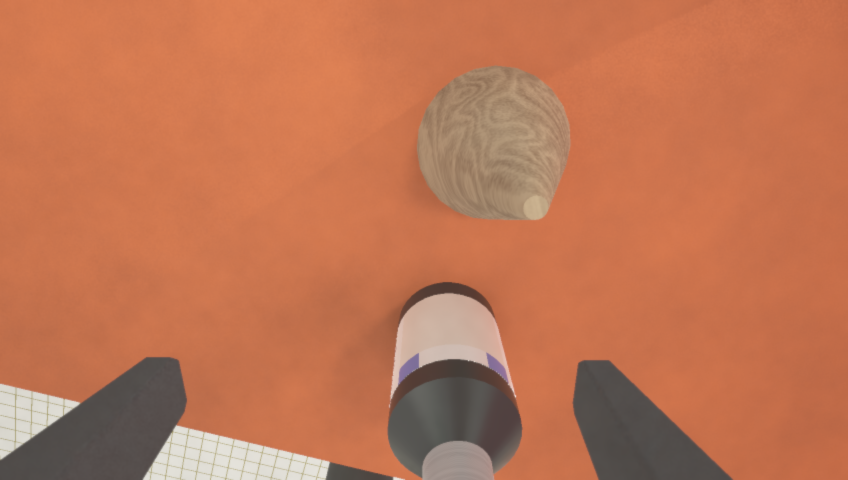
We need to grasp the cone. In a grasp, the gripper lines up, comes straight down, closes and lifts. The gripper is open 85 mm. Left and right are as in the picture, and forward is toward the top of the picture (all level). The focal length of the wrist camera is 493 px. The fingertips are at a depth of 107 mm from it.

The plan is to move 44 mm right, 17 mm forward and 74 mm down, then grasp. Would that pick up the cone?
Yes.

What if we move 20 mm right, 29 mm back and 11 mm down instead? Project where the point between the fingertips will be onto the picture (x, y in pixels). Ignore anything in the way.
[462, 450]
